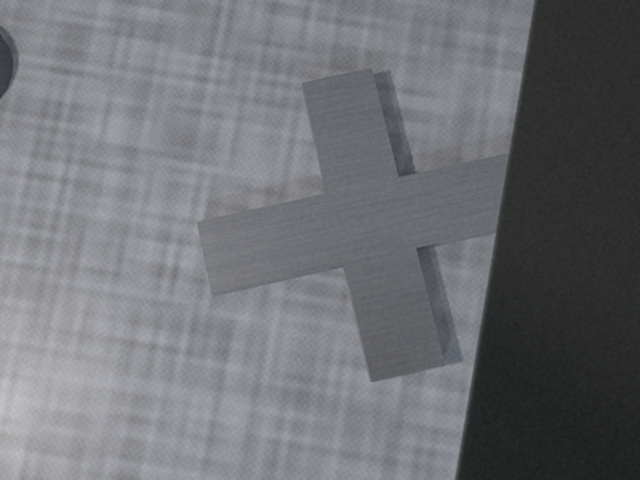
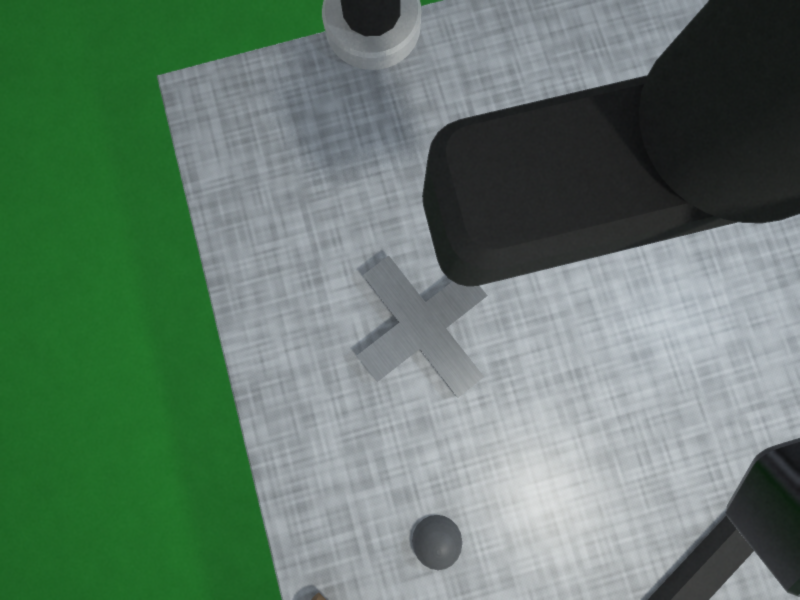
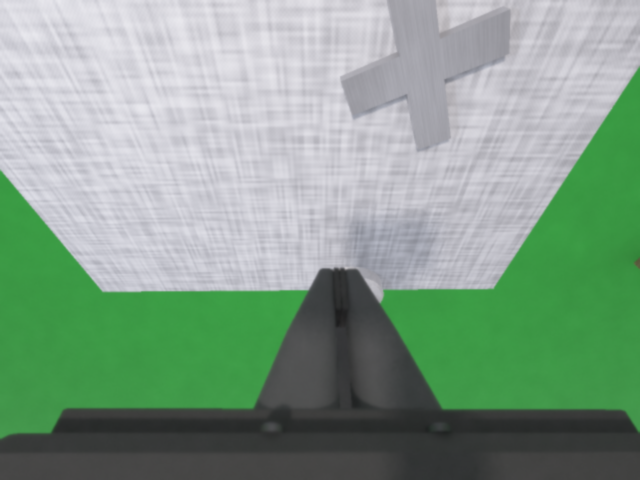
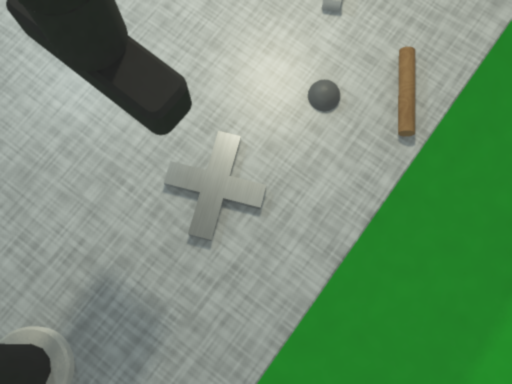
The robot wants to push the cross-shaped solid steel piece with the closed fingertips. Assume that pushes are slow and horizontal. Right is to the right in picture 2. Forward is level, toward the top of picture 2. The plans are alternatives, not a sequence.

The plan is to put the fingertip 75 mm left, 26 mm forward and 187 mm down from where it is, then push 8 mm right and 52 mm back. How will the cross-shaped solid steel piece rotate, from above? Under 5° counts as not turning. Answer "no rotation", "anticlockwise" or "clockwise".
anticlockwise

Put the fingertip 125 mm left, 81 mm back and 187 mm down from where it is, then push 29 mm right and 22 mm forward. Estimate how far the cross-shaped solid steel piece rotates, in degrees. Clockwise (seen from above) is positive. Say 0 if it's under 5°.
0

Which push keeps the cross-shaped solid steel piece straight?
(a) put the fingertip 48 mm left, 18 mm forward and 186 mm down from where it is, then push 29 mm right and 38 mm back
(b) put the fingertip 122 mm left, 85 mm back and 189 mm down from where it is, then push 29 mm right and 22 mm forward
(b)

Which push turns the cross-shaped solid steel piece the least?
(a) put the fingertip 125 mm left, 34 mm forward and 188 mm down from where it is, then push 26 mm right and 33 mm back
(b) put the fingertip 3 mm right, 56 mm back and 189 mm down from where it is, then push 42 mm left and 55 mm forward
(a)

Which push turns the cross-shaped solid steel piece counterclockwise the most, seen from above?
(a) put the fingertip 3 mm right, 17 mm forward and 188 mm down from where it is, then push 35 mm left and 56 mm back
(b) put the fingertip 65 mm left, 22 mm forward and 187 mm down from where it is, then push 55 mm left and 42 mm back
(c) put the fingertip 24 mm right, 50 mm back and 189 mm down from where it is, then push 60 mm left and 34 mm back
(b)
